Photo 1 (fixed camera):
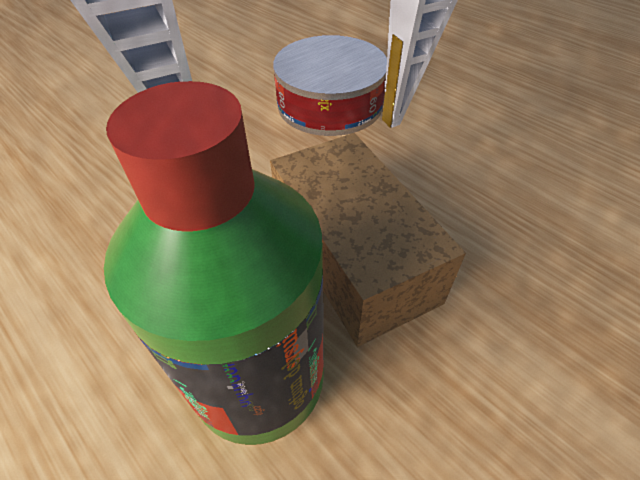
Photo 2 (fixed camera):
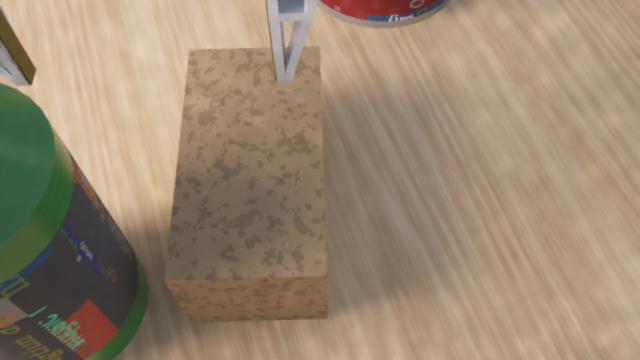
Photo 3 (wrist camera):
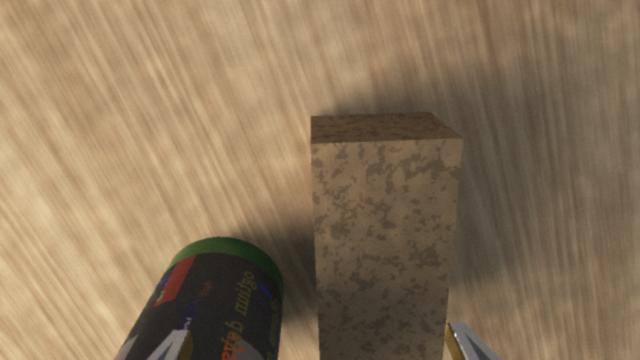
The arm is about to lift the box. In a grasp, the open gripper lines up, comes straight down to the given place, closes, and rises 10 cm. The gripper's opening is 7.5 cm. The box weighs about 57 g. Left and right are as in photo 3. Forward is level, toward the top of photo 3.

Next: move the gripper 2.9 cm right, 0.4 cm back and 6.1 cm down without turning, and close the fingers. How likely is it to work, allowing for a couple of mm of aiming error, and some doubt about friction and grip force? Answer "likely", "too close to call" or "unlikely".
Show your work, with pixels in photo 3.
Open fingertips: (296, 244) and (468, 240)
Their height above the table: 2.3 cm
Way in: clear.
The fingers overlap it by 2.0 cm from their tips.
Width at the pads: 5.2 cm
Once gripped, the pads press on it head-on.
Weight: about 57 g
Center of mass: (375, 236), 0.2 cm horizontally from the middle of where it's gripped
The pads can hold that.
Answer: likely
